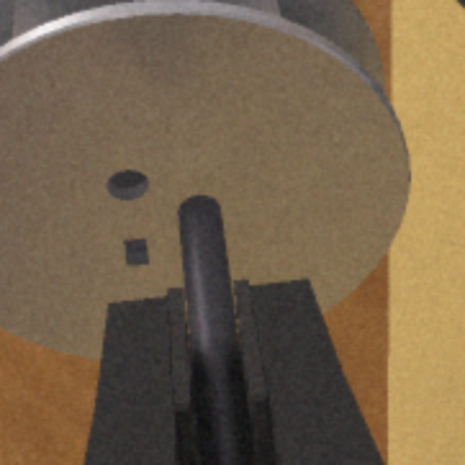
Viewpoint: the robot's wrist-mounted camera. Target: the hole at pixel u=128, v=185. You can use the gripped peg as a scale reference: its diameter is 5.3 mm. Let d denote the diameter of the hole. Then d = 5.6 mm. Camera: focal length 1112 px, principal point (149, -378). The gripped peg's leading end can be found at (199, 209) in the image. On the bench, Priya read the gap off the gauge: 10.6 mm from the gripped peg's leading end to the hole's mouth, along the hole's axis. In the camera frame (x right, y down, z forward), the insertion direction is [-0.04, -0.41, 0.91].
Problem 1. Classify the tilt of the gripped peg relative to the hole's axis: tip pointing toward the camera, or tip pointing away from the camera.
Away
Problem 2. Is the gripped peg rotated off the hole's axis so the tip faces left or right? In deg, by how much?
1° left
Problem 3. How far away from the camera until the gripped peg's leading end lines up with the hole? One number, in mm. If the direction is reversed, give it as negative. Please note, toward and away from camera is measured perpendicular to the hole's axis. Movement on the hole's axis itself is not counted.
8
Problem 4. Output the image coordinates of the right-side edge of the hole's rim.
(149, 183)
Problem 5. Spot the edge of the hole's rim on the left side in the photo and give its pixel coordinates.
(106, 186)
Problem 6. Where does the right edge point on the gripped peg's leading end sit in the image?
(217, 207)
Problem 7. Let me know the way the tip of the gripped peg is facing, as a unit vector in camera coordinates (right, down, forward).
[-0.05, -0.32, 0.95]
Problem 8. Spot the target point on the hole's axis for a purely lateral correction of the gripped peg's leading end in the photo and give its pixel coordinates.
(130, 260)
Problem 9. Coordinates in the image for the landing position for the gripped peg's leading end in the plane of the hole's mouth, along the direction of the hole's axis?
(192, 135)
